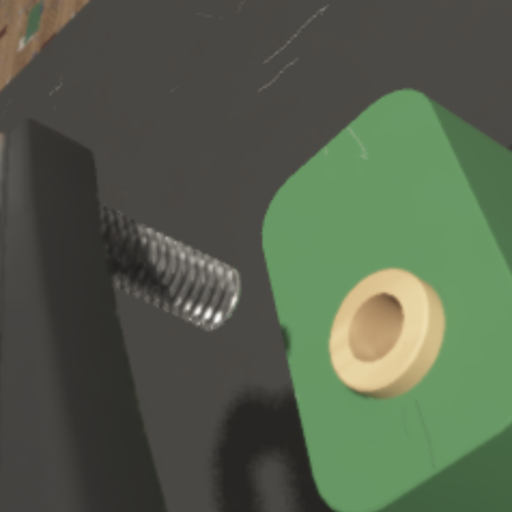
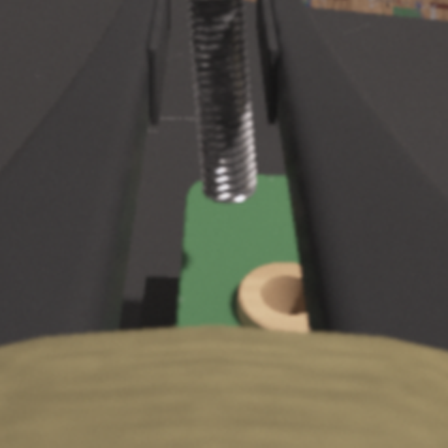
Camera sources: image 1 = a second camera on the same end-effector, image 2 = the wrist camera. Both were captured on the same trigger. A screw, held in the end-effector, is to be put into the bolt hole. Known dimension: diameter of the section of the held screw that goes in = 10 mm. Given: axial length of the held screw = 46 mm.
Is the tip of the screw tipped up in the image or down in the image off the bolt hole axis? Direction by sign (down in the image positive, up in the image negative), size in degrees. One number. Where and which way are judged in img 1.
-3
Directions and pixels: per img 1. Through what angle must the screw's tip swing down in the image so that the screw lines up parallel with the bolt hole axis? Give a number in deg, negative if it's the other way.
3
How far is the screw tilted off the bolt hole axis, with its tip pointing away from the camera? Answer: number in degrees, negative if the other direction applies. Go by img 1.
-7
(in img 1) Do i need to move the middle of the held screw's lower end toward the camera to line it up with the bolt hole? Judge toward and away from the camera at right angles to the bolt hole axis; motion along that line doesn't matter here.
yes
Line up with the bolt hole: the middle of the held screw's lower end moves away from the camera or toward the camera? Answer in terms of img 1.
toward
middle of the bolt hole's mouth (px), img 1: x=375, y=327
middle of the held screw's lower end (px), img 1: x=222, y=300
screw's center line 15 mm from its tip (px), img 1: x=134, y=258
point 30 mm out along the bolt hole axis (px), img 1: x=212, y=236
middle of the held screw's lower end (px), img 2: x=229, y=190
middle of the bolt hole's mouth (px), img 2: x=289, y=294
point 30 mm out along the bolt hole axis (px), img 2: x=299, y=142
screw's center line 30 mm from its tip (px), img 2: x=217, y=29
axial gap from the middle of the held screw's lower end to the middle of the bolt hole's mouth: 17.8 mm
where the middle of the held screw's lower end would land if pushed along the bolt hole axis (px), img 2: x=225, y=277
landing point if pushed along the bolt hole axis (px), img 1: x=313, y=348
